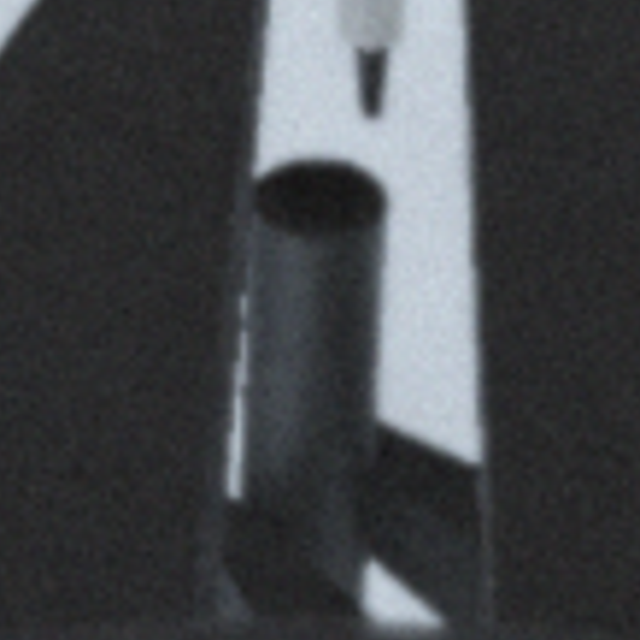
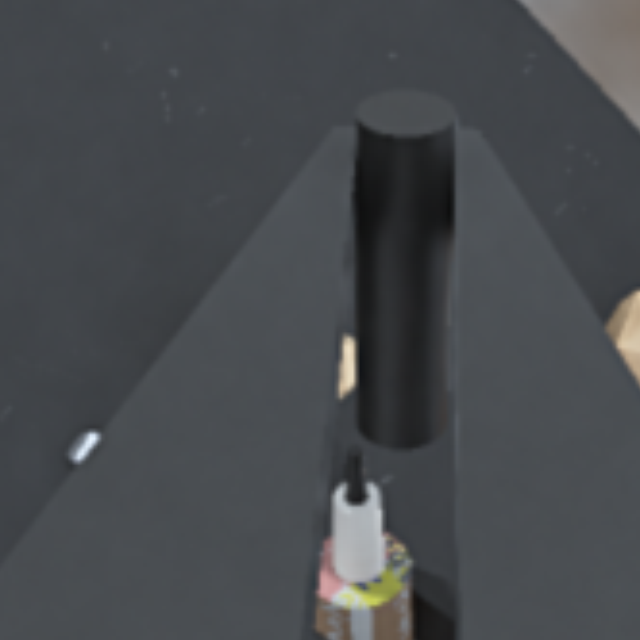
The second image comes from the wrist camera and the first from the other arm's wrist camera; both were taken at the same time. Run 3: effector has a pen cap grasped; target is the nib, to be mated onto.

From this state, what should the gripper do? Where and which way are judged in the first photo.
Tilt the pen cap's back end 3° right, pivoting on its leading end. Shift the pen cap 4.0 mm right and 3.8 mm away from the camera. Then push it straight on.

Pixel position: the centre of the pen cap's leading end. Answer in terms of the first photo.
[319, 194]

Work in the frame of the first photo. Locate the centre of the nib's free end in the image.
[372, 113]

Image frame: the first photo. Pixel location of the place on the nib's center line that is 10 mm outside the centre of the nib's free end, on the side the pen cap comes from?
[372, 228]

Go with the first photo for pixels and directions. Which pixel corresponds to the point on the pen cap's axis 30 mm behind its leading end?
[303, 525]

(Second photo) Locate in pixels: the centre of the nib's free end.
[354, 450]

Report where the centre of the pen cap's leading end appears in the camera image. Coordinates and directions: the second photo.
[401, 421]

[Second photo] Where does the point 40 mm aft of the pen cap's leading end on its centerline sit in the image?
[406, 112]

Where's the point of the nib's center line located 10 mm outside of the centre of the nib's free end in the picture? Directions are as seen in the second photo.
[351, 382]

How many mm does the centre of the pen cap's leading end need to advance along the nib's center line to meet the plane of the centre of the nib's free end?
4.4 mm

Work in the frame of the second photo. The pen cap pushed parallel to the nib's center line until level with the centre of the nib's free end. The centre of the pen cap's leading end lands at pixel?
[402, 451]

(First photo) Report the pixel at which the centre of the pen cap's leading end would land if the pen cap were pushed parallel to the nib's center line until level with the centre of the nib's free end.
[319, 142]

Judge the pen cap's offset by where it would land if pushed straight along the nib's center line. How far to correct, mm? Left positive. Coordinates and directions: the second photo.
5.5 mm

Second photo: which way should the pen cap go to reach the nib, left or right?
left
